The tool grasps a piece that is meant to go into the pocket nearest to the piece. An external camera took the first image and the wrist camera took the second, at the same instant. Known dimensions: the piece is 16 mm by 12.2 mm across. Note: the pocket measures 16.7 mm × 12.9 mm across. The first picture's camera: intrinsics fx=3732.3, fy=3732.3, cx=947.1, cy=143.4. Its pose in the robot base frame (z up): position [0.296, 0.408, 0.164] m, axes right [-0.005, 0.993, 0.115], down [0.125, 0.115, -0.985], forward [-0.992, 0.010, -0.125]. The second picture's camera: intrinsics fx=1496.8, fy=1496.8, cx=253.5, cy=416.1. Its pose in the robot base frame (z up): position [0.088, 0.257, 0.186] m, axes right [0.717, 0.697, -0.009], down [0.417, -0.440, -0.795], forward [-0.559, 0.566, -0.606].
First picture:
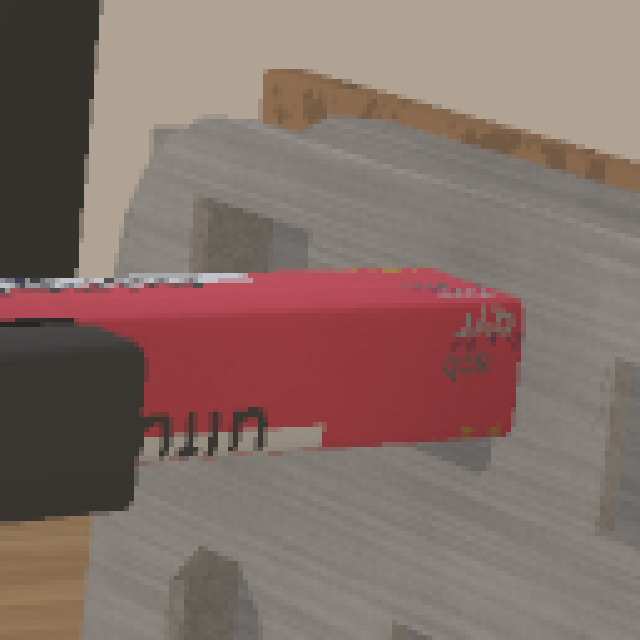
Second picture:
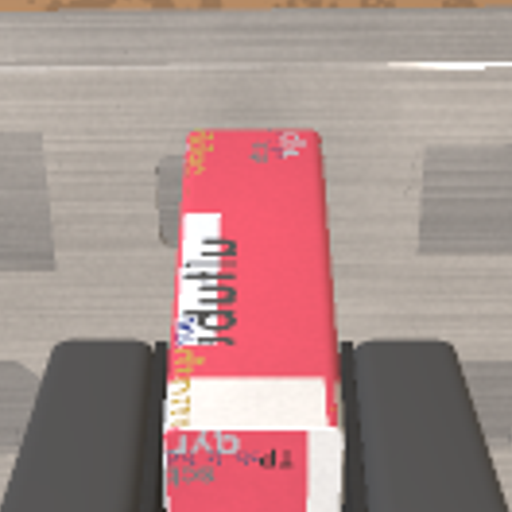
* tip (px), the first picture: (464, 350)
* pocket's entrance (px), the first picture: (438, 384)
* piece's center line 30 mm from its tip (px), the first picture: (168, 366)
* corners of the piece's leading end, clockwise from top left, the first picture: (417, 263), (528, 300), (513, 439), (403, 397)
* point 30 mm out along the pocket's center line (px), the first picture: (143, 402)
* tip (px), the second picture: (253, 175)
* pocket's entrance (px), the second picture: (226, 202)
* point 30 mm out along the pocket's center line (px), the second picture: (222, 342)
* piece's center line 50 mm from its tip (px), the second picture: (253, 431)
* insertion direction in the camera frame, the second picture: [0.00, -0.61, 0.80]
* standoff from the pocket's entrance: 0.1 mm
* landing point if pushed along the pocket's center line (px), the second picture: (253, 174)
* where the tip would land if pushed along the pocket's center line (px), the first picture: (466, 350)

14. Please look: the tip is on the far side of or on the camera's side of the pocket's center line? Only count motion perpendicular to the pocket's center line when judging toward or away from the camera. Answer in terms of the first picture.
camera's side

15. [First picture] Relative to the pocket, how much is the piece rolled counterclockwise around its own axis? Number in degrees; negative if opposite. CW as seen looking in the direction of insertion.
-1

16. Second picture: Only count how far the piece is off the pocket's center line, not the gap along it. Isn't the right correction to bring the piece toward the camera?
No
